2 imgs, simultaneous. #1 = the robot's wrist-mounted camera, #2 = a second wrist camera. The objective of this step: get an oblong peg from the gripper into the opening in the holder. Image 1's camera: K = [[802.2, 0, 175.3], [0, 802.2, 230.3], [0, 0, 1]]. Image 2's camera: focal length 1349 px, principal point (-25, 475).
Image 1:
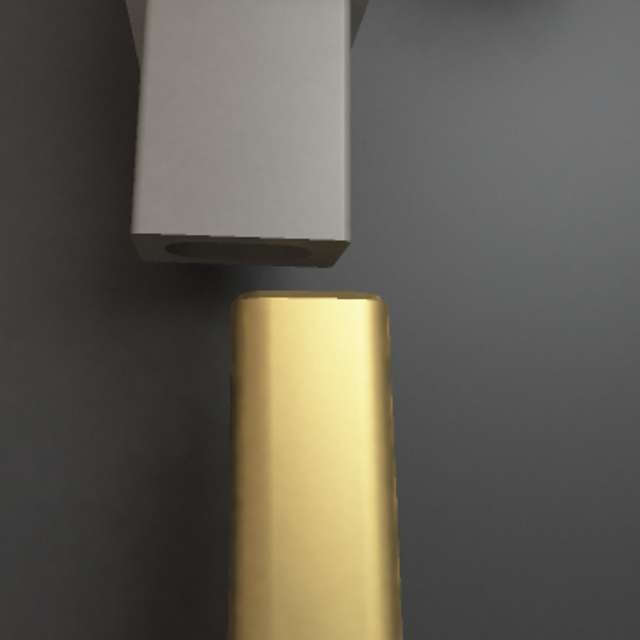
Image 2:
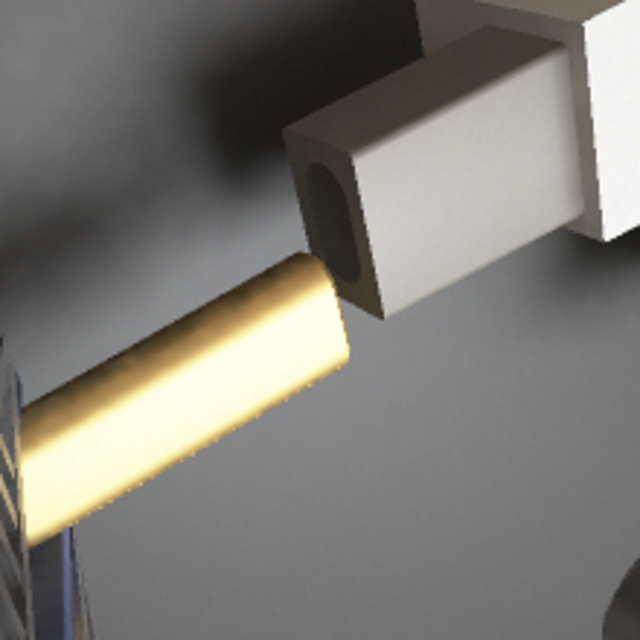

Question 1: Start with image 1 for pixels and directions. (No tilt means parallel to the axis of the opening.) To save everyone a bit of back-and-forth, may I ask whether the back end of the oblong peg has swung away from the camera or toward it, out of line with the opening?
Toward
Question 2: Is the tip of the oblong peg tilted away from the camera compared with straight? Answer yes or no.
yes
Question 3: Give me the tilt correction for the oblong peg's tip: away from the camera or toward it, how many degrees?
Toward the camera, 1.6°
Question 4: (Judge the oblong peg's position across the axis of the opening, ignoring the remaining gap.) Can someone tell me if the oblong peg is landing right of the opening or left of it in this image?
It's landing right of it.
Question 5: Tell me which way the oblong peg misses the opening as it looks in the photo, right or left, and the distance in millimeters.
Right, 5.4 millimeters
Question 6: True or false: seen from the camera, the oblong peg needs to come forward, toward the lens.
False
